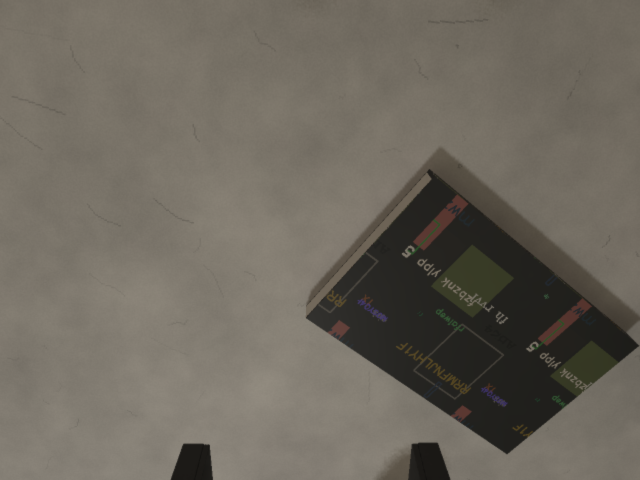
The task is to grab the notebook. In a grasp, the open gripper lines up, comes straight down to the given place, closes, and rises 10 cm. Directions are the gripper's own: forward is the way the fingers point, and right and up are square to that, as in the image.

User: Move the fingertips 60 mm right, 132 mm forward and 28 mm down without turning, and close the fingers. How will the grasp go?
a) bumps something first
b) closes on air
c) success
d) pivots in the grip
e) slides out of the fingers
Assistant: a

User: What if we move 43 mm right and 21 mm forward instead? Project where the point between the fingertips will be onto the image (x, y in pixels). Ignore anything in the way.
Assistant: (446, 417)

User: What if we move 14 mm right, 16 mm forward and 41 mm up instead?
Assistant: (360, 312)

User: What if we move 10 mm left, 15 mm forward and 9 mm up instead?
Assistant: (278, 408)

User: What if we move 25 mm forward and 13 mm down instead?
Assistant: (311, 441)

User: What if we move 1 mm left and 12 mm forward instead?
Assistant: (306, 439)
